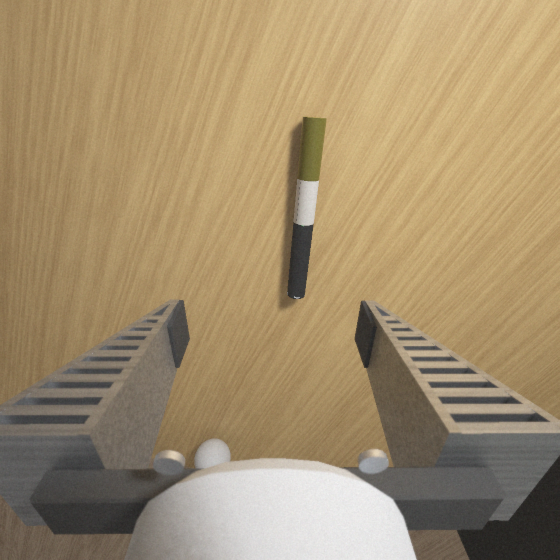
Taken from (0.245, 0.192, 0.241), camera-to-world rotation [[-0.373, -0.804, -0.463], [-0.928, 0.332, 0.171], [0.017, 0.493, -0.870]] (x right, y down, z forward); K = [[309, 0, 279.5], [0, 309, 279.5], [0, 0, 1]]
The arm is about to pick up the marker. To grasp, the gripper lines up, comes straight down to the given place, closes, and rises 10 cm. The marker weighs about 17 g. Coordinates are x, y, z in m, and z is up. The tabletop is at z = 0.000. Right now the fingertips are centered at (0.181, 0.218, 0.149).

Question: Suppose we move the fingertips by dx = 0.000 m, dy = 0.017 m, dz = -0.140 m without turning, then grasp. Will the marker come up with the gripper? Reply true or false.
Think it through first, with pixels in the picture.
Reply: Open fingertips: (212, 216) and (293, 217)
Their height above the table: 0.009 m
Way in: a finger hits the marker at (300, 230).
Answer: false
